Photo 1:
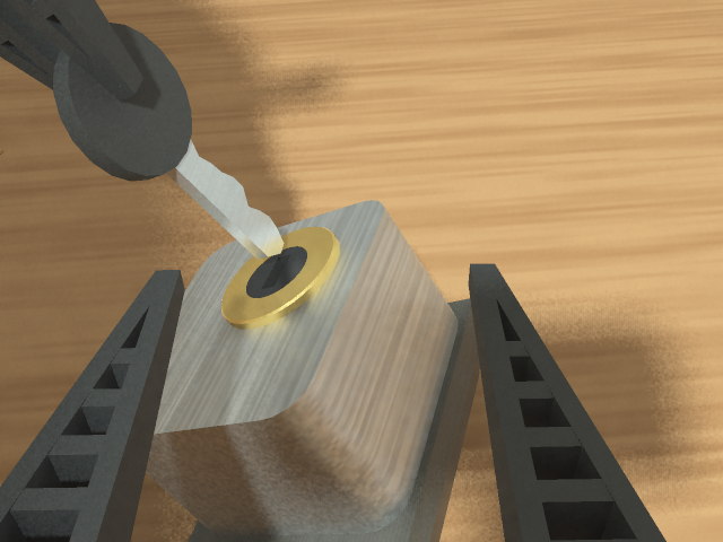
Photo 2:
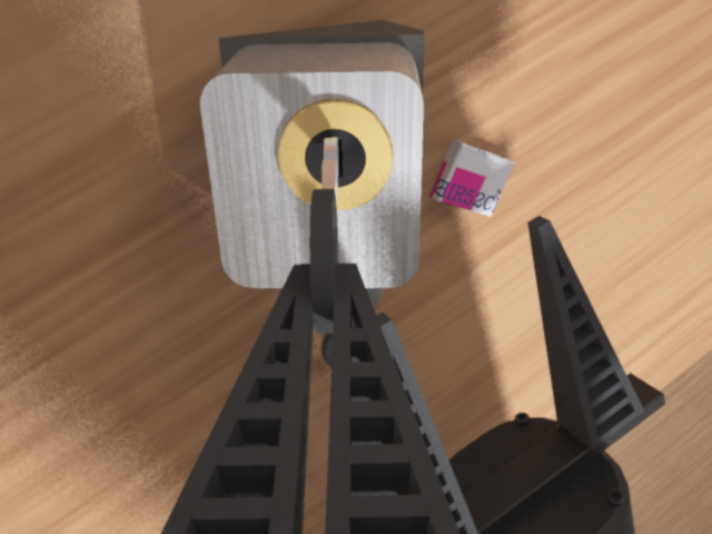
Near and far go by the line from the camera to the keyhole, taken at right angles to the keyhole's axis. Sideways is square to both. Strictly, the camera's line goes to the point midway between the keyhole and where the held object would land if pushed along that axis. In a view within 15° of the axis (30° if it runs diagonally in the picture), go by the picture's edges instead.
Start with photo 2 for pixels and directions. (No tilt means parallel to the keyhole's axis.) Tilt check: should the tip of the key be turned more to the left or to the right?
right
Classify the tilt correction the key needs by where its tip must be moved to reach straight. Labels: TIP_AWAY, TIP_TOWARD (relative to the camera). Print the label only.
TIP_AWAY
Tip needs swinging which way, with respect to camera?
Away from the camera.
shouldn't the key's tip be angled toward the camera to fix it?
no
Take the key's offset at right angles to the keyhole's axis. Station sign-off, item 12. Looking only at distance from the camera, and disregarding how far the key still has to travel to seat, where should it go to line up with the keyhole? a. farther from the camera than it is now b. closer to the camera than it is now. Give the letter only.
a
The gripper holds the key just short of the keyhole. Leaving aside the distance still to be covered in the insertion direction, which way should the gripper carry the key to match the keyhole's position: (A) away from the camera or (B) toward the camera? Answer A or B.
A
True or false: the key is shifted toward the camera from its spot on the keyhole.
True
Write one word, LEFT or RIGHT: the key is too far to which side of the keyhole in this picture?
LEFT
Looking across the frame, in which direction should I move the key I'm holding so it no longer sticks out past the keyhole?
To the right.
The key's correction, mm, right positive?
1.5 mm
